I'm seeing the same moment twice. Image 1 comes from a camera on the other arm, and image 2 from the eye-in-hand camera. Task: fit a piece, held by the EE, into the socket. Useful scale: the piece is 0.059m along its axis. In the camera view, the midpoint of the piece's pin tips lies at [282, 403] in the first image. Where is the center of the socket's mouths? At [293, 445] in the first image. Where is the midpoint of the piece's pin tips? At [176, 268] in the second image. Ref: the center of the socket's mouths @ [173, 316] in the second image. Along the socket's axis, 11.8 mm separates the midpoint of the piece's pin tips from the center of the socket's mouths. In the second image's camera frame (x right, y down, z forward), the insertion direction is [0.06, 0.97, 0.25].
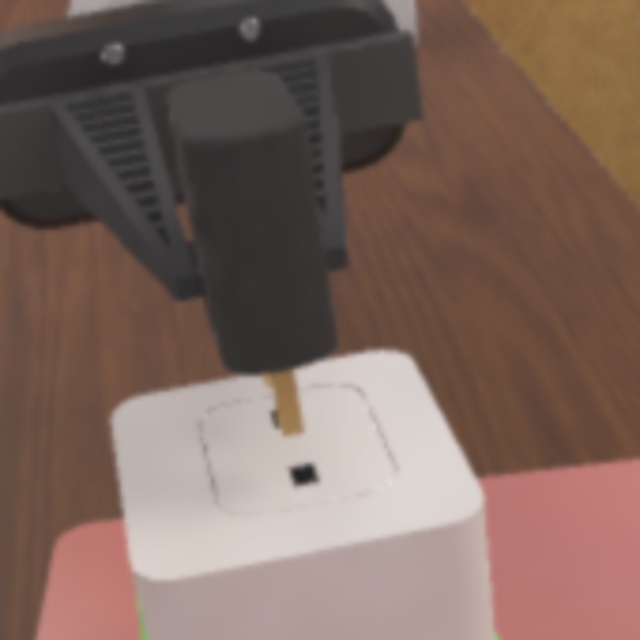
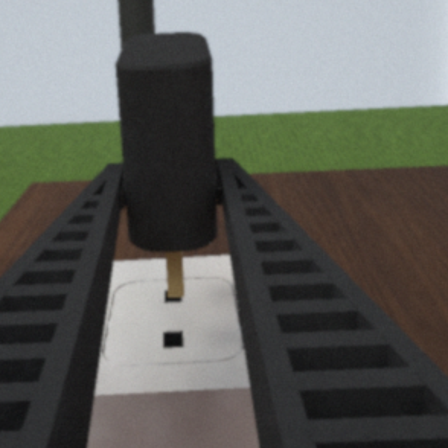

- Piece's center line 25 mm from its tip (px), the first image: [261, 281]
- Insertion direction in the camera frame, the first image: [0.13, 0.89, 0.44]
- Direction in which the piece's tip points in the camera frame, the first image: [0.15, 0.91, 0.38]
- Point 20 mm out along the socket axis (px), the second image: [168, 246]
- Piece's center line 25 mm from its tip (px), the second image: [171, 180]
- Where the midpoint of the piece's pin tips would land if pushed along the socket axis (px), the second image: [178, 309]
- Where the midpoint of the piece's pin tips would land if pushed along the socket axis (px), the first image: [289, 456]
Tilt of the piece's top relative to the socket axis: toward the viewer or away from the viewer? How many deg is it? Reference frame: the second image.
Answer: 4° toward
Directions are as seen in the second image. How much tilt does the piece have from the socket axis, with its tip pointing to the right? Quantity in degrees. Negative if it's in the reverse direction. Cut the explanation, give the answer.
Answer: -1
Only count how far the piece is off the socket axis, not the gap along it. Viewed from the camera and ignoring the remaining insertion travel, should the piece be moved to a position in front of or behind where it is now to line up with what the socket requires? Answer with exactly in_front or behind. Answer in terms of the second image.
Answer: in_front
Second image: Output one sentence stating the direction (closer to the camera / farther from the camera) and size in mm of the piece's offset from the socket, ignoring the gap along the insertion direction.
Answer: The piece is 4 mm farther from the camera.
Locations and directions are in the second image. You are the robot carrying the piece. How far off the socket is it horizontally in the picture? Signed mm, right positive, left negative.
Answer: +2 mm
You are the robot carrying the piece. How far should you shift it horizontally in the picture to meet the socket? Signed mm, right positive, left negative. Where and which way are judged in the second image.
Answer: -2 mm
